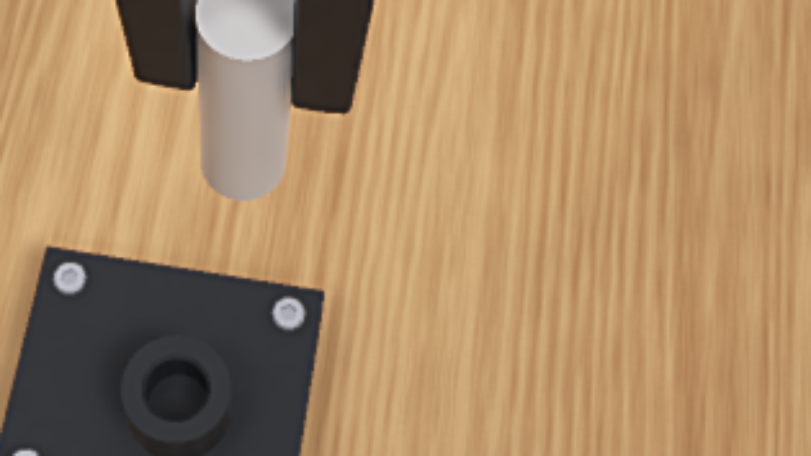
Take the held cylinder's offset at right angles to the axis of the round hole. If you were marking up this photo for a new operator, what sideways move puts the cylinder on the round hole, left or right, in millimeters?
Left, 11 mm
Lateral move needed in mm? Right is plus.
-11 mm
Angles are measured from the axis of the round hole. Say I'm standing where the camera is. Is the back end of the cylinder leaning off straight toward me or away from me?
Toward
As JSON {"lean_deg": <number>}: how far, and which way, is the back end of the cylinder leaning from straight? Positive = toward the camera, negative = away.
{"lean_deg": 1.8}
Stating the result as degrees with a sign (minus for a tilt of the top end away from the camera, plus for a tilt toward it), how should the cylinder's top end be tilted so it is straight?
-1.8°
